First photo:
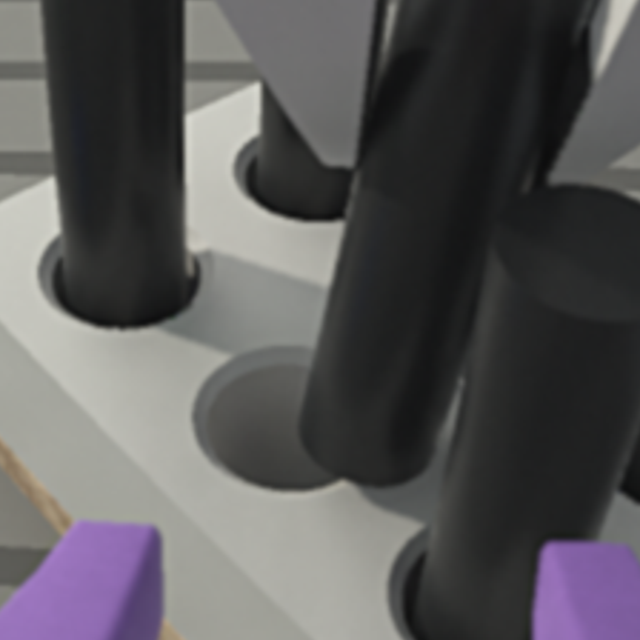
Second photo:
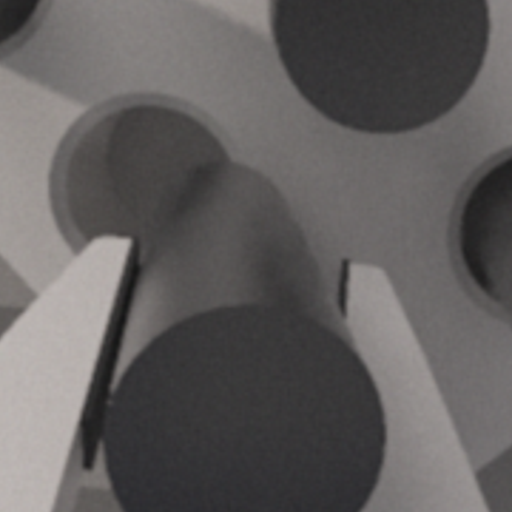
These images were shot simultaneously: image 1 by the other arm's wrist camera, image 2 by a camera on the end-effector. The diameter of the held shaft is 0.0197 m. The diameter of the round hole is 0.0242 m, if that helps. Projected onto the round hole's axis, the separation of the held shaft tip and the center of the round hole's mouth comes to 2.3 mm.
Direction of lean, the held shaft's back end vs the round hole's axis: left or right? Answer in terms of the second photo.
Right

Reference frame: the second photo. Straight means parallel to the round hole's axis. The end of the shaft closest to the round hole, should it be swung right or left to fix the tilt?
It should be swung right.

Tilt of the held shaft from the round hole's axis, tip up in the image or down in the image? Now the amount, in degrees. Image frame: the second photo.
Down, 1°

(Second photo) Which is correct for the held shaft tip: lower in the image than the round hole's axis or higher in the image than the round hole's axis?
Lower

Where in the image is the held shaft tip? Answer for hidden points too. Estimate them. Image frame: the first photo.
(367, 433)

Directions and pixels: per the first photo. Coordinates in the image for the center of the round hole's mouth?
(291, 416)

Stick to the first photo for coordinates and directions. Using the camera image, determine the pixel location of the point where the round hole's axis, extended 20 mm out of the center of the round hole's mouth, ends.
(297, 316)

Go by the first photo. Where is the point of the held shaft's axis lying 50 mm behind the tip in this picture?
(453, 139)

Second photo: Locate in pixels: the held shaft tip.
(223, 230)

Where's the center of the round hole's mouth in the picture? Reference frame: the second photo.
(149, 192)

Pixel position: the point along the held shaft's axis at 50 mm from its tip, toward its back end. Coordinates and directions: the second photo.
(232, 308)

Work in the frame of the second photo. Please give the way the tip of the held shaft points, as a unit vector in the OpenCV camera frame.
[-0.18, -0.22, 0.96]

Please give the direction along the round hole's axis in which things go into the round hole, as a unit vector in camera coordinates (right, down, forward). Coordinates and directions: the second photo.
[-0.06, -0.25, 0.97]

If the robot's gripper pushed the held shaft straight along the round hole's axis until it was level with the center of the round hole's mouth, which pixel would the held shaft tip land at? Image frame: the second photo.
(224, 227)

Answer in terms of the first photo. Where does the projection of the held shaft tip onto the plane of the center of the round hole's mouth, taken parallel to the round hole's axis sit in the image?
(366, 443)

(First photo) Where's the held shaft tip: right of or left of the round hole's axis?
Right

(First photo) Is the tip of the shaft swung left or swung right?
It's swung left.

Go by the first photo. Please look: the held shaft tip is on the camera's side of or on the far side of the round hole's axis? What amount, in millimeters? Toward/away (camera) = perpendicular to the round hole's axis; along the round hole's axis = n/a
Camera's side, 3.6 mm
